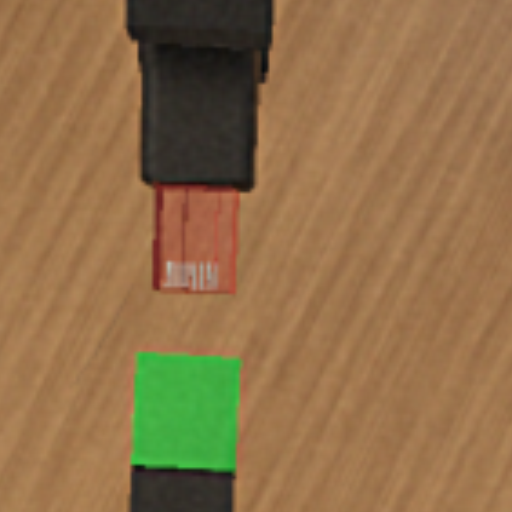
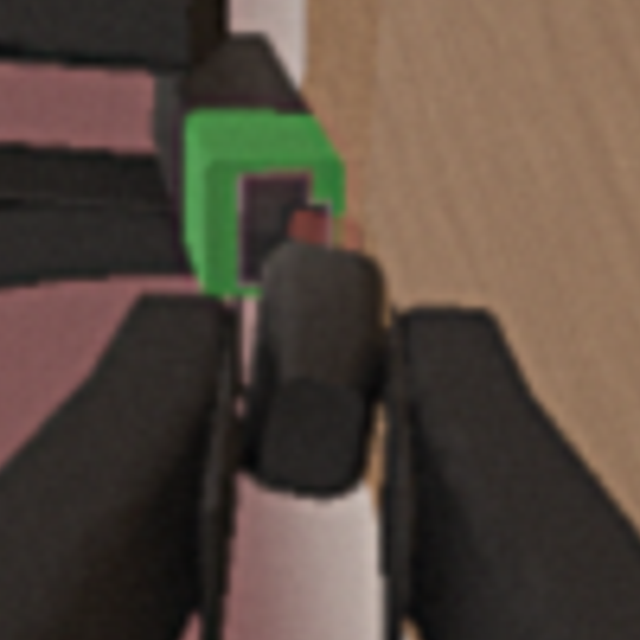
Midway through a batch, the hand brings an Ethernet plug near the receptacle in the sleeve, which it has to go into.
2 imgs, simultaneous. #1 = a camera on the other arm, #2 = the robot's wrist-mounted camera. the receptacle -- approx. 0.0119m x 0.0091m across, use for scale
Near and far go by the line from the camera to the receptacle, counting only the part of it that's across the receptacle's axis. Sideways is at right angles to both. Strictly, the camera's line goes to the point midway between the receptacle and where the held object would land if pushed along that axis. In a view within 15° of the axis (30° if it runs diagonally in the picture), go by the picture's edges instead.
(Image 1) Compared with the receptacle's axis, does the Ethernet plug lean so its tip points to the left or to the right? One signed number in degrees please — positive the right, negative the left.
+0.9
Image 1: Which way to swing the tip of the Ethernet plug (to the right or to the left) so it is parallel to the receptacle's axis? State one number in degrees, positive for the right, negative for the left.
-0.9
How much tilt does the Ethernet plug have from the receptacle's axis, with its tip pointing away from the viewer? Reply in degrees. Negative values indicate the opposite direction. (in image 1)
+11.1
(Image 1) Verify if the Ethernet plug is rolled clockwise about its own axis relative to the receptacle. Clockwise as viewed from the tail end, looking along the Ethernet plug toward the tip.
Yes
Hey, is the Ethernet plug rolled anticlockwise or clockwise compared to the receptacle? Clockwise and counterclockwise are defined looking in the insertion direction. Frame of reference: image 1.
Clockwise
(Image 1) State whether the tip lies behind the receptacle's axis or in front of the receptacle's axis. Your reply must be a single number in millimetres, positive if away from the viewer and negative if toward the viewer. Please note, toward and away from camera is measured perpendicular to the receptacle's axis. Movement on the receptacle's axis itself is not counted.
+3
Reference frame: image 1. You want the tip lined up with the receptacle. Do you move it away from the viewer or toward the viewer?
Toward
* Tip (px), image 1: [194, 292]
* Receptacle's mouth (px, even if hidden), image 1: [189, 363]
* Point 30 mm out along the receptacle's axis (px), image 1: [199, 159]
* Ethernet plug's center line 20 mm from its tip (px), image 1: [198, 150]
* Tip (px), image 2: [318, 269]
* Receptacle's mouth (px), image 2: [274, 229]
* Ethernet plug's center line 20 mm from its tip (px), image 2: [315, 347]
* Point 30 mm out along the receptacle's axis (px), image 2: [327, 345]
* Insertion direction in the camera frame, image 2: [-0.26, -0.44, 0.86]
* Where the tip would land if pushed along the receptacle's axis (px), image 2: [299, 230]
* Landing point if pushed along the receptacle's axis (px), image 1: [190, 367]
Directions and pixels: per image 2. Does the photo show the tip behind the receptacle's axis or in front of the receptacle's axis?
Behind
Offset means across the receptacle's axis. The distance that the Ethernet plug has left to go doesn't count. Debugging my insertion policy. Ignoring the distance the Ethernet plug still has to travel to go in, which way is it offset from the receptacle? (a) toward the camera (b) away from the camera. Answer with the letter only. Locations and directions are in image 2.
b
